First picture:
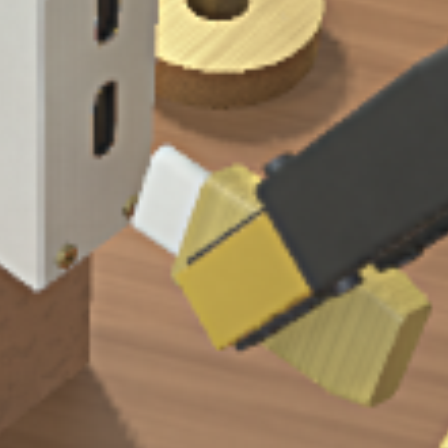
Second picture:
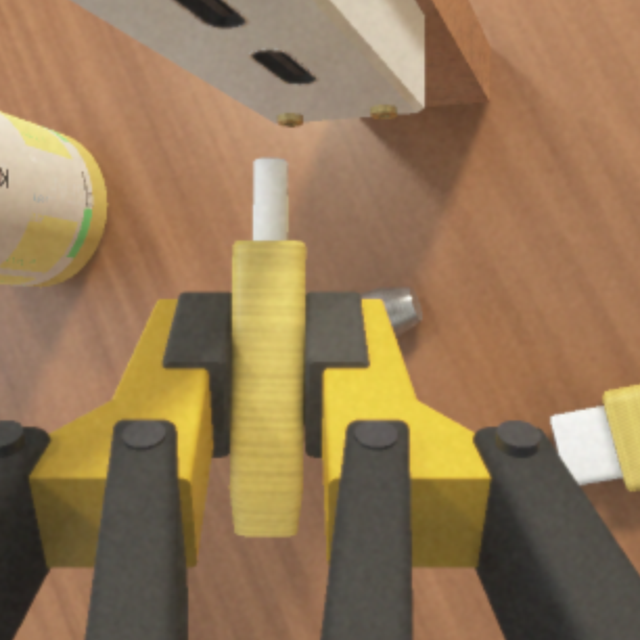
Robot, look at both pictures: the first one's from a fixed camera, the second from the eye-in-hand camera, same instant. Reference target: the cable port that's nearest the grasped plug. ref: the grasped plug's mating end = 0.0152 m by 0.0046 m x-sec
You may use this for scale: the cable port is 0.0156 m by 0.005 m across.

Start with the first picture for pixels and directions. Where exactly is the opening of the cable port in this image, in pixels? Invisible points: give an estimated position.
(104, 119)
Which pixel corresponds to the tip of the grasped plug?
(150, 185)
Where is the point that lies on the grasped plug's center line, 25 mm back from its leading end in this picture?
(270, 267)
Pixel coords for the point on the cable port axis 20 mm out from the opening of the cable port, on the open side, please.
(197, 181)
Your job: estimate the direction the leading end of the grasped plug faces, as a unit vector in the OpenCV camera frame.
[-0.72, -0.52, 0.46]
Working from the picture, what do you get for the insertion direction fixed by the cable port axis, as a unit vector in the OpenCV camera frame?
[-0.72, -0.52, 0.46]
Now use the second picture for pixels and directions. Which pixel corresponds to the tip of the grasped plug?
(272, 168)
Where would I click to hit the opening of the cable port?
(285, 68)
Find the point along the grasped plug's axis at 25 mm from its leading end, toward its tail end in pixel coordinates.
(270, 342)
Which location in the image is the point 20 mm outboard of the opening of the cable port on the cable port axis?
(283, 211)
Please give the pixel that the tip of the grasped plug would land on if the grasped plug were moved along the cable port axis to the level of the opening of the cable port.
(273, 77)
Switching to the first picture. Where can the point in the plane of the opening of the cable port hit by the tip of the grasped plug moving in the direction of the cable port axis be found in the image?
(90, 144)
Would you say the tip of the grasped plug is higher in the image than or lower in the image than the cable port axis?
lower
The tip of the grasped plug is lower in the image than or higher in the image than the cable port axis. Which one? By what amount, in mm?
4.6 mm lower
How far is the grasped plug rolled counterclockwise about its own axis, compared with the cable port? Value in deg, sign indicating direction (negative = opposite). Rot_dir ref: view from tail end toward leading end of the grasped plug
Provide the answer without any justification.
-21
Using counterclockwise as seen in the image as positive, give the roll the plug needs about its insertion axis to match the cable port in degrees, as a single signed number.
21
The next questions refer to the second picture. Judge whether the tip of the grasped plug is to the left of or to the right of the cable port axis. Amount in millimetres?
1.7 mm left
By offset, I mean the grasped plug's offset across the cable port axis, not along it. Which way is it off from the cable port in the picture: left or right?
Left
